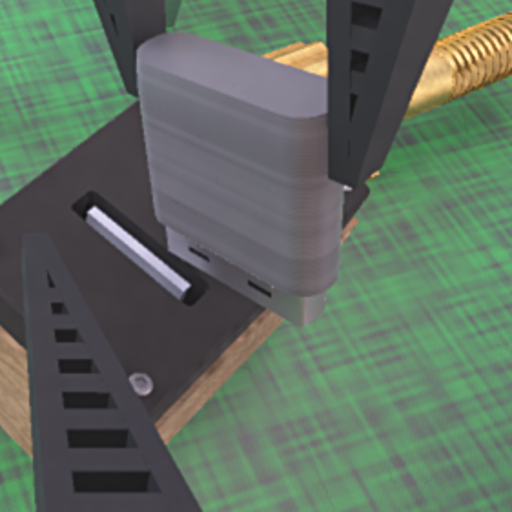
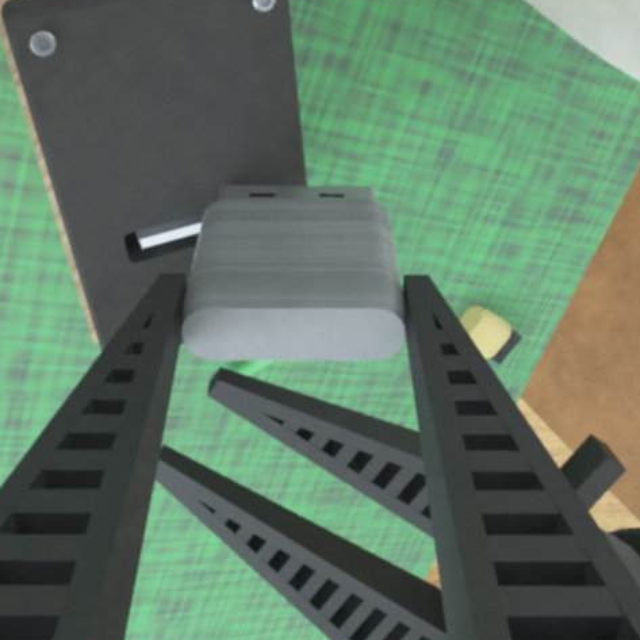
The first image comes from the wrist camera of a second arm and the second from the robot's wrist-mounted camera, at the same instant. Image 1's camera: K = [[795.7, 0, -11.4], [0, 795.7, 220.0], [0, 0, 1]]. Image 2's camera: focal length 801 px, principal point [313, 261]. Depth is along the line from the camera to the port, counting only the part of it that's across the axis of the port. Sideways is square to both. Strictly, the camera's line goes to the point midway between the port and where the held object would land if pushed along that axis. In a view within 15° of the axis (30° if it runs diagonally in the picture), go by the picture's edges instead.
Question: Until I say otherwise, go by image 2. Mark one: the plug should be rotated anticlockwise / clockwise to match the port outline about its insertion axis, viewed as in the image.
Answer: anticlockwise
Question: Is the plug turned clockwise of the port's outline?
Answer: Yes.
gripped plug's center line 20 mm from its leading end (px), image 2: [295, 250]
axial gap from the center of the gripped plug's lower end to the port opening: 7.3 mm
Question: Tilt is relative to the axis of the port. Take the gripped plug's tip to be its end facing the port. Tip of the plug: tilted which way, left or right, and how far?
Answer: 20° to the right
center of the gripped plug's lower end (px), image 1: [241, 276]
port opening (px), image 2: [201, 229]
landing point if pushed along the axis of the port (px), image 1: [230, 295]
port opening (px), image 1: [138, 245]
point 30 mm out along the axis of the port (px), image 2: [244, 300]
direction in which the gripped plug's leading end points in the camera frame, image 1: [0.23, 0.75, 0.62]
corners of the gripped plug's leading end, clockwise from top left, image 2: [219, 184], [374, 185], [372, 215], [221, 214]
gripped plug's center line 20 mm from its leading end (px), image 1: [237, 197]
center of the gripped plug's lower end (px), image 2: [297, 200]
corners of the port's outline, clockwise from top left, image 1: [68, 207], [91, 188], [212, 286], [189, 308]
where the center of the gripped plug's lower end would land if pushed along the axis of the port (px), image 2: [285, 186]
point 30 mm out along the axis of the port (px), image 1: [171, 154]
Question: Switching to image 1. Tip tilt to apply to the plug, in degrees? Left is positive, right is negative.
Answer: +21°
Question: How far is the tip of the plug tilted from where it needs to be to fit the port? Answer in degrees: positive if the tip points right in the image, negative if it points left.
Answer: +21°
